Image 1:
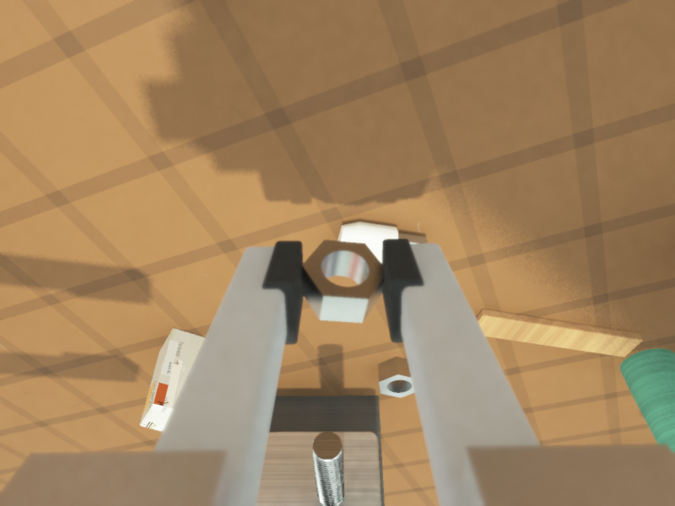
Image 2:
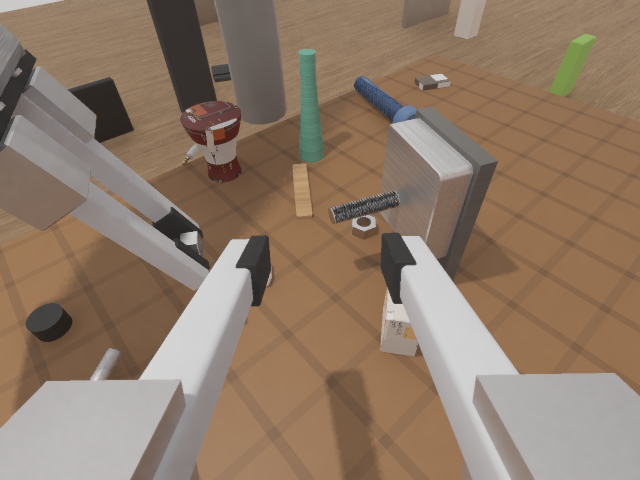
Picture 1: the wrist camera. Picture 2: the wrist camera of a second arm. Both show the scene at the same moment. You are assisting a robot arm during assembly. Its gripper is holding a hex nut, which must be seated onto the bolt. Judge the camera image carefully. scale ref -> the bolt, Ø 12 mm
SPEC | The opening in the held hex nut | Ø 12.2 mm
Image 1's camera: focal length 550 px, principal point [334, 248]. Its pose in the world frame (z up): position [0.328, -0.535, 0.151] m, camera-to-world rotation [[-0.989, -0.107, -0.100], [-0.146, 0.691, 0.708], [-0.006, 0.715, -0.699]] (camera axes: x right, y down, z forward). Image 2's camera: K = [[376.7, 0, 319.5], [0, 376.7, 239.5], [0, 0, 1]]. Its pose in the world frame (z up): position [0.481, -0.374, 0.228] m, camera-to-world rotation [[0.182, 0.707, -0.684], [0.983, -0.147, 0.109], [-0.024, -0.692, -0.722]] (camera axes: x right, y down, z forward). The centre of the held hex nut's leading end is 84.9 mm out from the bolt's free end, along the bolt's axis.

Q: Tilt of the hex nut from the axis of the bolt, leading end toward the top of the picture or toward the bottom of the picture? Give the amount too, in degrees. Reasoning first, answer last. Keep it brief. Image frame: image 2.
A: Leading end at [200, 248]
10 mm back along its center line: [184, 250]
If it were straight, that would be at [184, 252]
The difference has a component of 1.7 px toward the top of the picture
At about 1.62 px/mm, that's 1.7 / 1.62 = 1.0 mm
Its rear end leans asin(1.0 / 10) = 6° that way, so its leading end points toward the bottom of the picture
=> Down, 6 deg

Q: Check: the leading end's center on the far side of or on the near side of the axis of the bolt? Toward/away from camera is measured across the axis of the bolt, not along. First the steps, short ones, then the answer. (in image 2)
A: Image 2: leading end at [200, 248], bolt at [331, 216]
Image 1: leading end at [340, 293], bolt at [327, 445]
Let g be the gap along the axis, d the offset away from image 2's camera, and s the offset downward in image 2
s ≈ -1.7 mm
In image 2 it looks 83.7 mm out along the axis: 0.96 g + 0.27 d = 83.7
In image 1 it looks 6.6 mm across the axis (right is positive): 0.77 d - 0.63 s = 6.6
Solving: g = 85.2 mm, d = 7.2 mm
=> Far side

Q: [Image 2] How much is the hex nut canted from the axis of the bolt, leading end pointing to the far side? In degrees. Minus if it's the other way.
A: -5
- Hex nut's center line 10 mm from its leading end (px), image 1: [345, 268]
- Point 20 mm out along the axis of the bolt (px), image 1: [325, 420]
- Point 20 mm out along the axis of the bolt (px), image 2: [302, 223]
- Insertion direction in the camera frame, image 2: [0.94, -0.26, 0.22]
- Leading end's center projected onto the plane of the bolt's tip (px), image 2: [327, 214]
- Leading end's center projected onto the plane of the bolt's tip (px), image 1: [343, 436]

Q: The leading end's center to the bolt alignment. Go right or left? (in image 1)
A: Left

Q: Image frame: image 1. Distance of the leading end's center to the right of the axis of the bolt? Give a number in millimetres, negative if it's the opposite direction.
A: +6.5
